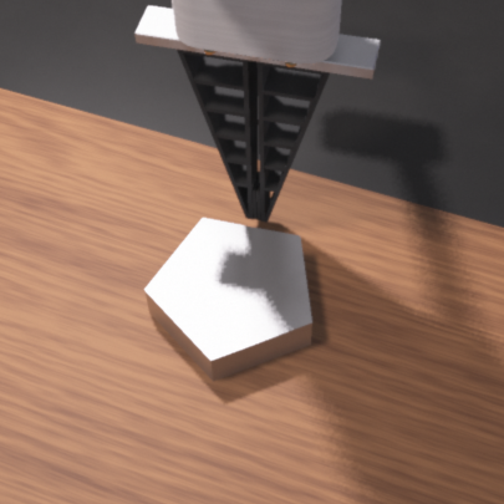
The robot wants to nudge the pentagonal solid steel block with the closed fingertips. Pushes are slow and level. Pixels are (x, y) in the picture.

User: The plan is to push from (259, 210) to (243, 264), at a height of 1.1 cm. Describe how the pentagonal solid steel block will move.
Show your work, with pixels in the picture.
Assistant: In the picture, it goes mostly down.
The center of mass is at (234, 294).
The push's line passes through the center of mass.
Pushing down, through the center of mass, slides it with almost no turn.
Answer: It slides along with almost no turn.
